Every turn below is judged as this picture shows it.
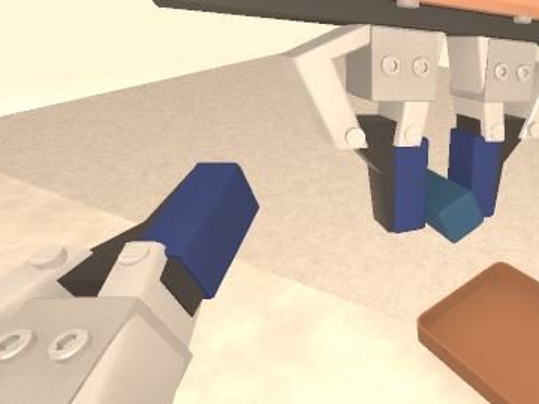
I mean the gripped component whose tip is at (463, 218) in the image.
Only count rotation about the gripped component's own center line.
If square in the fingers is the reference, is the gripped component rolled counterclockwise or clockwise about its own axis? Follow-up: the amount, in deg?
counterclockwise, 28 deg
